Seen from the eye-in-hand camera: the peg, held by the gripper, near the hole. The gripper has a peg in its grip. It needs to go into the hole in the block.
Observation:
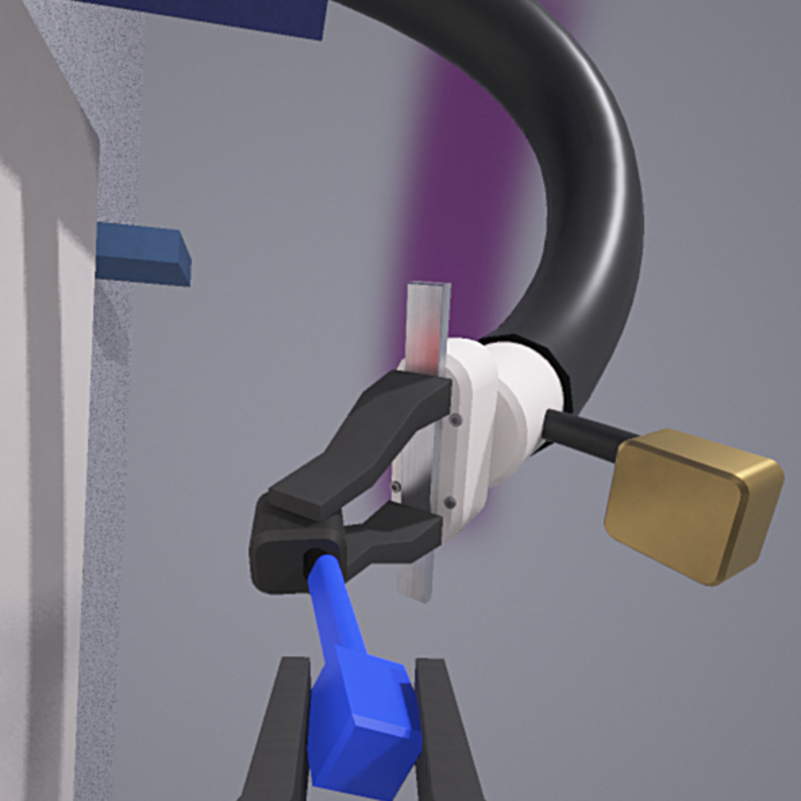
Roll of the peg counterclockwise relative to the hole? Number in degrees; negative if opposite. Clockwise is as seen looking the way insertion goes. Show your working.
Across its leading end, its midline runs from (313, 568) to (331, 574)
Matched to the hole, that would run from (312, 572) to (332, 570)
So it's rolled about 27° clockwise
So: -27

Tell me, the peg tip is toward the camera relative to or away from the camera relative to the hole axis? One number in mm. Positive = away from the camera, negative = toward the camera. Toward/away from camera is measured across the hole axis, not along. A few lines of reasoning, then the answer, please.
Leading end at (322, 571), hole at (315, 566)
Gap along the axis ≈ 2.7 mm
Pushed straight in, it lands at (322, 565)
Its miss has a component of 0.2 px away from the camera
Scale that way ≈ 3.17 px/mm
Offset = 0.2 / 3.17 = 0.1 mm
So: 0.1

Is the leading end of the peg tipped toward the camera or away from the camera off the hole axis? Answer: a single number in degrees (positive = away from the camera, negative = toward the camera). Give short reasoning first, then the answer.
If it were straight, the peg would be seen about 35° from end-on
It's seen about 31° from end-on
Its back end leans 35 - 31 = 4° toward the camera, so its leading end points away from the camera
So: 4

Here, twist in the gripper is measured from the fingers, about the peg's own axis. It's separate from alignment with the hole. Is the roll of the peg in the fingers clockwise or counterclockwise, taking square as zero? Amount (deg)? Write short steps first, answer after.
Across its leading end, its midline runs from (313, 568) to (331, 574)
Square in the fingers, that would run from (312, 572) to (332, 570)
So it's rolled about 26° clockwise
So: clockwise, 26°
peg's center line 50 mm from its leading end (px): (360, 715)
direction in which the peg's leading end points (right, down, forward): [-0.18, -0.30, 0.94]
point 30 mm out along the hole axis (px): (318, 647)
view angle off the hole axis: 35°
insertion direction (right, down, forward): [-0.08, -0.39, 0.92]
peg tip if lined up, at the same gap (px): (315, 572)
